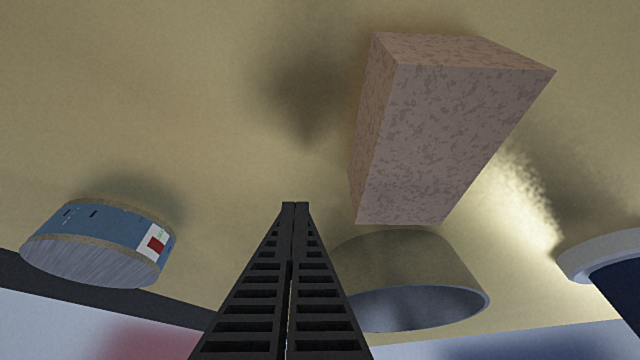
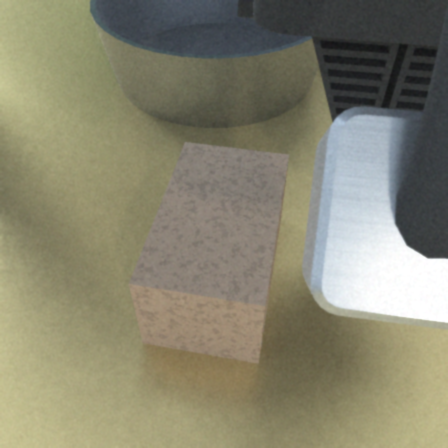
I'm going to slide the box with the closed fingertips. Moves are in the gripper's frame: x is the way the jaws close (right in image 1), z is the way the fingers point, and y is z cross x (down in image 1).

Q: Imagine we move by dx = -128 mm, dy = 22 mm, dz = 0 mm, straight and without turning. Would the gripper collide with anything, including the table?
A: No
